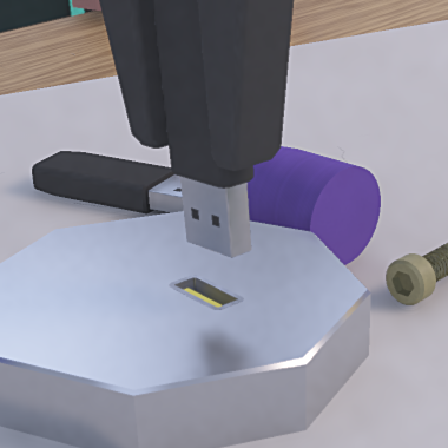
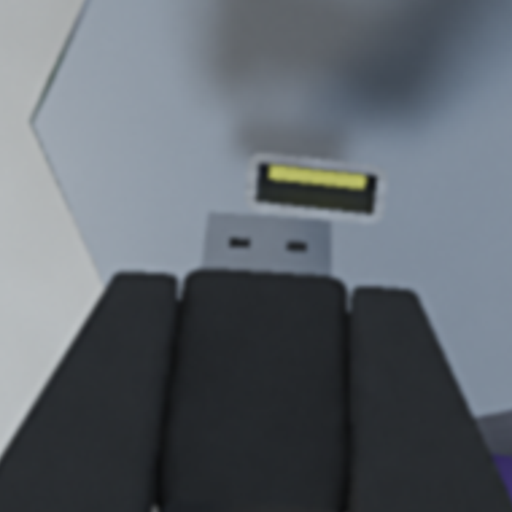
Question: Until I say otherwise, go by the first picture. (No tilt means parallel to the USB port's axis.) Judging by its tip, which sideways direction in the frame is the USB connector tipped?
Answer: Right
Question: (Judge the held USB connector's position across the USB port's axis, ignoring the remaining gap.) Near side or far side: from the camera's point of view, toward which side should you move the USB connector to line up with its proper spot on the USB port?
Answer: Far side
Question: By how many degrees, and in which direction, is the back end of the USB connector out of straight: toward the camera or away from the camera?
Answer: 3°, away from the camera
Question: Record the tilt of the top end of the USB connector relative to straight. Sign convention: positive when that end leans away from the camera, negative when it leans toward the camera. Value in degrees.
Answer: 3°
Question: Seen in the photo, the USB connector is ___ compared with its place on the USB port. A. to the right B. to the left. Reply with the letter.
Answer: A
